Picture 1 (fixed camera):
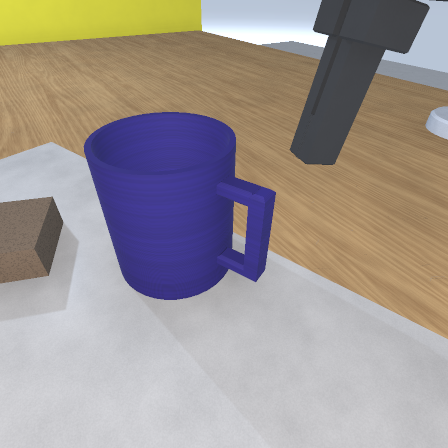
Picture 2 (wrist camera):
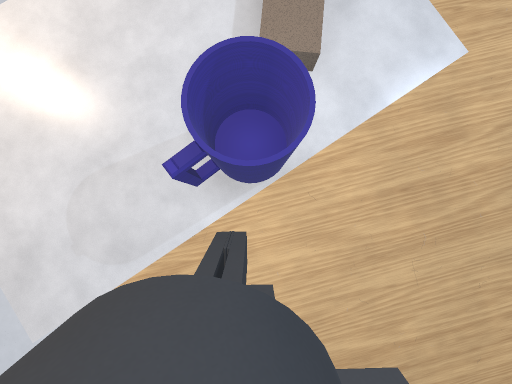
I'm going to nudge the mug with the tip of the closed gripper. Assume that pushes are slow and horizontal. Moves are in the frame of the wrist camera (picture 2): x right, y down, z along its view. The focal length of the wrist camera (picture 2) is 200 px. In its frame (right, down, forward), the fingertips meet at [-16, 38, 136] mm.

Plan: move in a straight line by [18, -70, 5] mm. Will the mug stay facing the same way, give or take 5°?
No.

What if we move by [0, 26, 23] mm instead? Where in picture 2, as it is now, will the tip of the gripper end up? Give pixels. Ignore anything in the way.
[235, 272]

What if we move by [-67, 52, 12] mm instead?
[144, 312]

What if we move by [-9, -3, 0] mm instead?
[219, 242]
